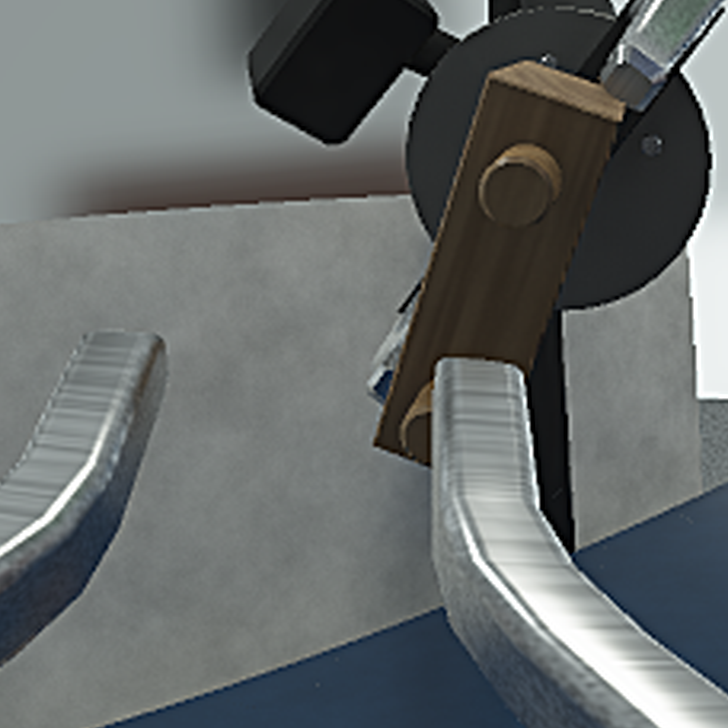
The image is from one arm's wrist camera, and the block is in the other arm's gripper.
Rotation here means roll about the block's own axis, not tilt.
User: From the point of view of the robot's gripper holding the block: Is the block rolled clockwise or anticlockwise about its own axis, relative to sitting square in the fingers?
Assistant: clockwise

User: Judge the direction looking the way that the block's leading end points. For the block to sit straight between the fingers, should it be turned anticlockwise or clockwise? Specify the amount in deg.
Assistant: anticlockwise, 18°
